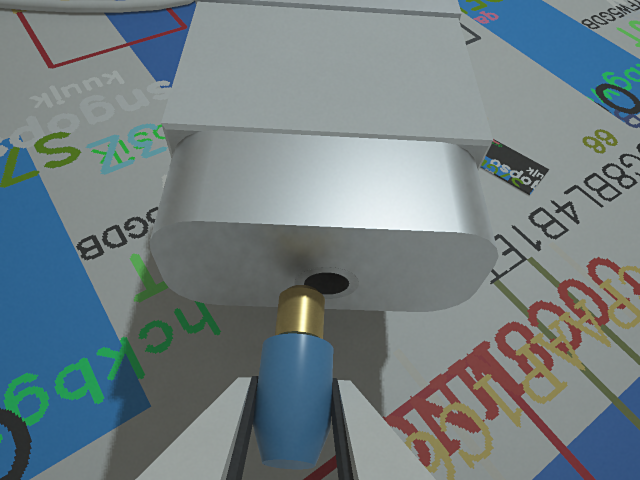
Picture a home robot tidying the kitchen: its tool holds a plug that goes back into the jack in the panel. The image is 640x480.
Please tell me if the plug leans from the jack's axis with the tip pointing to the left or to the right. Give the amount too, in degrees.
Right, 2.3°

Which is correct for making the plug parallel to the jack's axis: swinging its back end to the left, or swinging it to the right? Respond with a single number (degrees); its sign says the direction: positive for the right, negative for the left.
2.3
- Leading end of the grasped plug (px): (302, 292)
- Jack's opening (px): (326, 283)
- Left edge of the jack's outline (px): (304, 283)
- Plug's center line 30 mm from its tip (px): (291, 423)
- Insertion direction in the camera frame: [0.01, -0.83, 0.56]
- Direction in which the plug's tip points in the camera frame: [0.05, -0.82, 0.57]
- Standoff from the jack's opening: 4 mm
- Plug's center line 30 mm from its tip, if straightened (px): (297, 423)
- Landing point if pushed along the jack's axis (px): (302, 279)
